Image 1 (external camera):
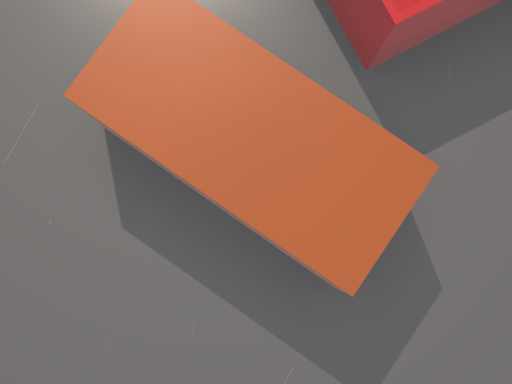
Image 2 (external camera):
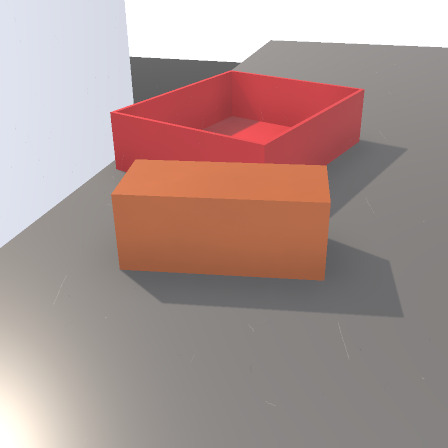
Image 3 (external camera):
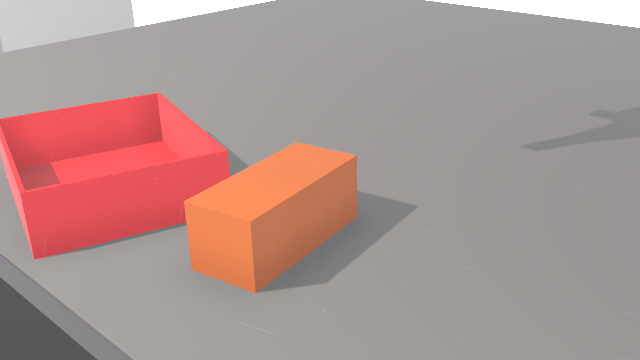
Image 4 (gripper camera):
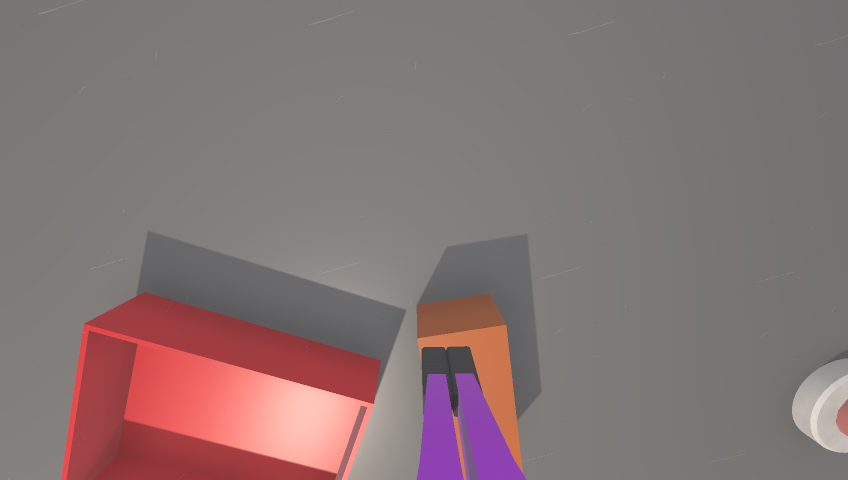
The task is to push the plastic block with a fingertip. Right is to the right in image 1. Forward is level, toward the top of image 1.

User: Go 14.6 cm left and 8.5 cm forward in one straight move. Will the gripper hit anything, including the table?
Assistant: No
